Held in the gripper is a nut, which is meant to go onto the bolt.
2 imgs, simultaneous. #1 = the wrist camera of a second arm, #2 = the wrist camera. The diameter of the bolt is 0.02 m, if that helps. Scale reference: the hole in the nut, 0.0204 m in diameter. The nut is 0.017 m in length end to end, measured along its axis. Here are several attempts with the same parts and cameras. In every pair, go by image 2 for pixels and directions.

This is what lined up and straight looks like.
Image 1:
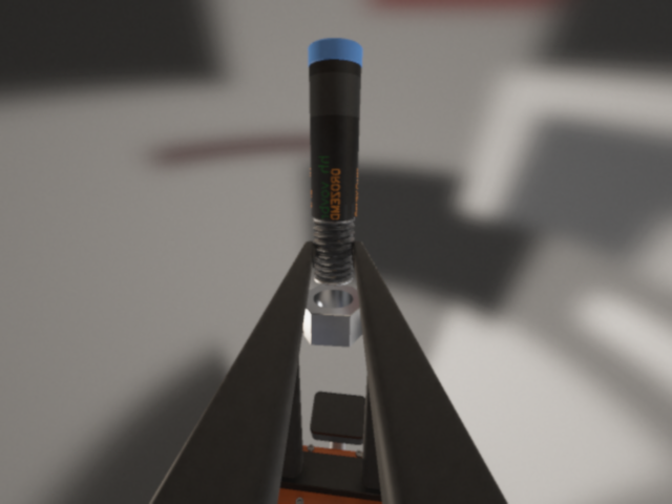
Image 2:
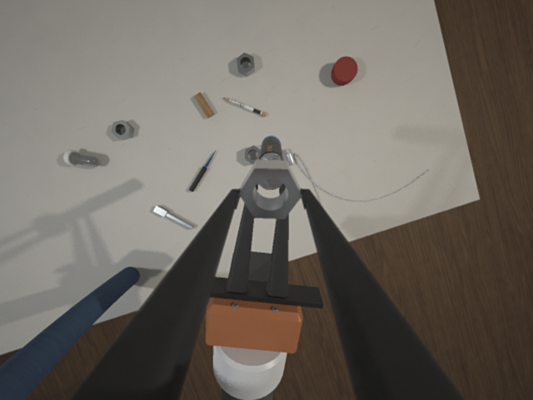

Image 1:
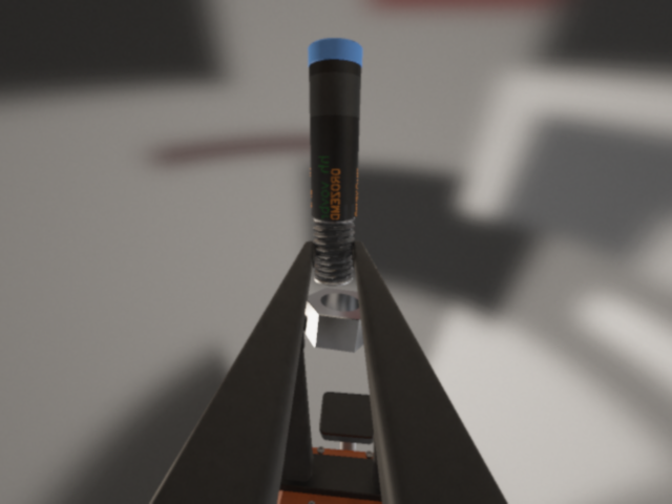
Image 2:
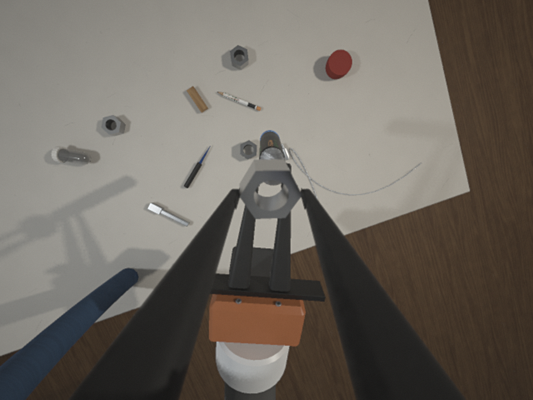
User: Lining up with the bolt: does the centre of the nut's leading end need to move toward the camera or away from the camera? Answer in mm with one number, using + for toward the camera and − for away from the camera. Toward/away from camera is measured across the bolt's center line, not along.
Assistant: 2
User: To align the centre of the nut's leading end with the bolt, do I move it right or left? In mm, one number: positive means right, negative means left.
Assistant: 4
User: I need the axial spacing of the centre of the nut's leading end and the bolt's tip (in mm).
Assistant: 11 mm

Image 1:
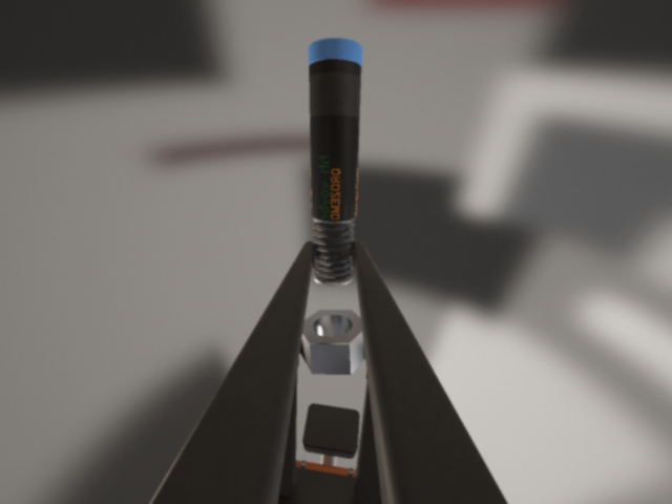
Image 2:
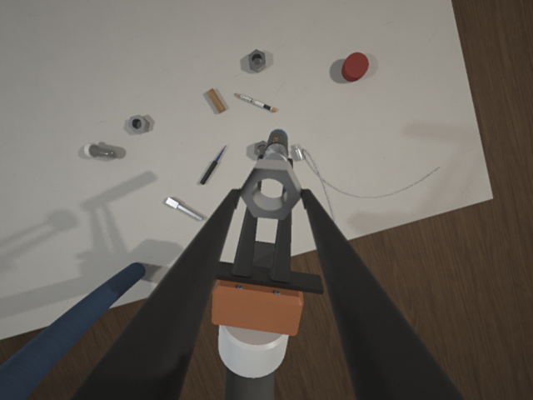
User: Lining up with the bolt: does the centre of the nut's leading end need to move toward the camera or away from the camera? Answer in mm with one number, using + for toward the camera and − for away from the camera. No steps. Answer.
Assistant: 4
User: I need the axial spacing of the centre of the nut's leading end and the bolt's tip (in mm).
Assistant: 24 mm

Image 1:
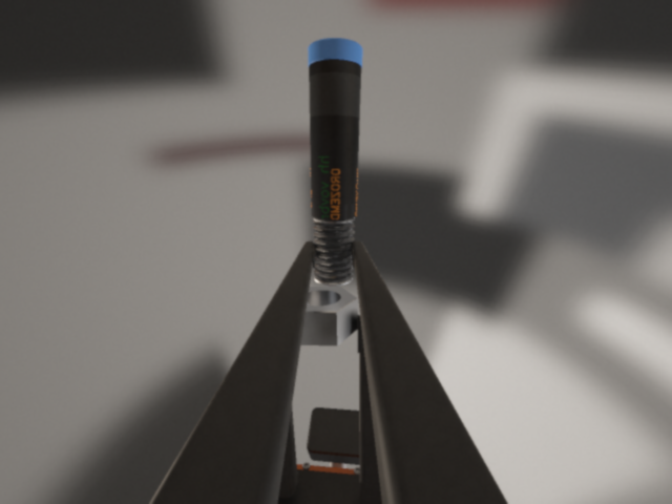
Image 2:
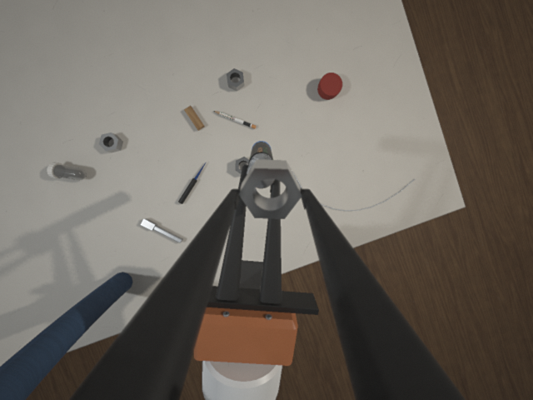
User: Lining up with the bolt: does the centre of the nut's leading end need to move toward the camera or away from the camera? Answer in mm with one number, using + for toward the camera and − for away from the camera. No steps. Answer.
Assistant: 3
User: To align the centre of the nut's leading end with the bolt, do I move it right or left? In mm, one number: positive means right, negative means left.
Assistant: -6
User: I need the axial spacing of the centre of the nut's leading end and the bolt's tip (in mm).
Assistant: 9 mm

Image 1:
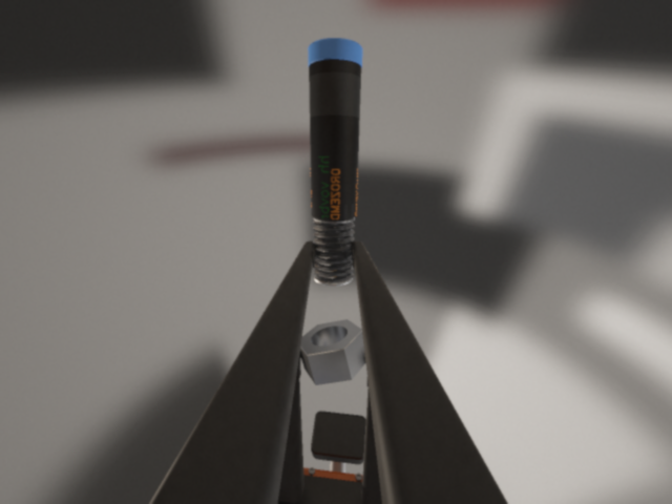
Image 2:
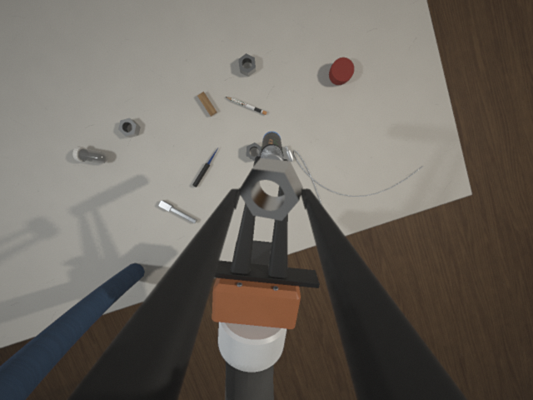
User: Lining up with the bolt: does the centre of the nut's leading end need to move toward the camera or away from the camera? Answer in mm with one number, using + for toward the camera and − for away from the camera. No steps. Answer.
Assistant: 0
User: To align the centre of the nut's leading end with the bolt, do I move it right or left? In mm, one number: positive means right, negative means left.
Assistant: -2
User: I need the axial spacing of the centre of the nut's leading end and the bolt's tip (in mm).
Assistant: 33 mm
